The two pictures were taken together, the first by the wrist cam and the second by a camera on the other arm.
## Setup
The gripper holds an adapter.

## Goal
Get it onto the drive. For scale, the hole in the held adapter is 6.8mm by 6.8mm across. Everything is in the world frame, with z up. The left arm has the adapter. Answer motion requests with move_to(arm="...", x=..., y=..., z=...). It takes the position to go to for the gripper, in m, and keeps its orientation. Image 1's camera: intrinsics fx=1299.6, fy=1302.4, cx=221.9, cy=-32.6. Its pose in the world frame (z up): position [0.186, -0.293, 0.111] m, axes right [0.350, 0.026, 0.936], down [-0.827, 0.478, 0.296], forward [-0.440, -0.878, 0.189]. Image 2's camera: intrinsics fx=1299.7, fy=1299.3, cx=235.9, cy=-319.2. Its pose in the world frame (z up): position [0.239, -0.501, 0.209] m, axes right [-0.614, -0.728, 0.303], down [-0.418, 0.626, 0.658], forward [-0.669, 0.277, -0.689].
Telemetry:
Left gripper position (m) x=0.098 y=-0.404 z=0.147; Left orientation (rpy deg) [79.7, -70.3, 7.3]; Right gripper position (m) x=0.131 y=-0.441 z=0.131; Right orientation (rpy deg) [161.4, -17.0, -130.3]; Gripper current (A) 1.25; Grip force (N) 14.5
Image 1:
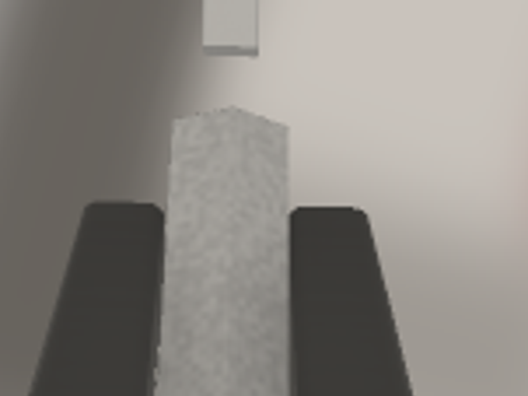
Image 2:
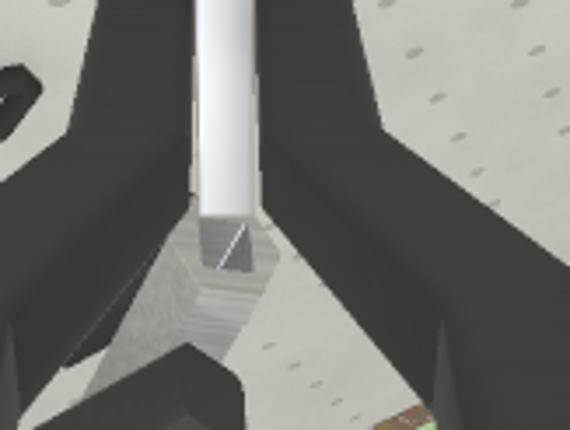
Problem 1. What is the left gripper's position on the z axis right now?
0.147 m
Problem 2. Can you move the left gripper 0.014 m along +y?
move_to(arm="left", x=0.098, y=-0.390, z=0.147)
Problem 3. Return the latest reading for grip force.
14.5 N
